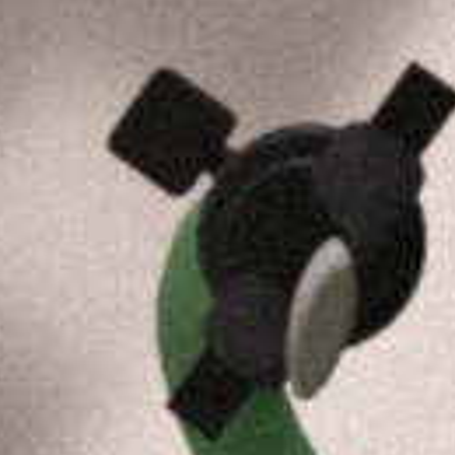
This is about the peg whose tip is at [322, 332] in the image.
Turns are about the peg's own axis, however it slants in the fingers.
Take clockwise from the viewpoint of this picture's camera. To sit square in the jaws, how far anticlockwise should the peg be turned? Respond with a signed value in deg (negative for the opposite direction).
-18
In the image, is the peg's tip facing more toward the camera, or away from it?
toward
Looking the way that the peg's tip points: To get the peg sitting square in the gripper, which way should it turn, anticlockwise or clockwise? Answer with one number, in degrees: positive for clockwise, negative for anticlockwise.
-18
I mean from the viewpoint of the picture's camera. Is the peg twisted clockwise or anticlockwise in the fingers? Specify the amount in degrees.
18° anticlockwise
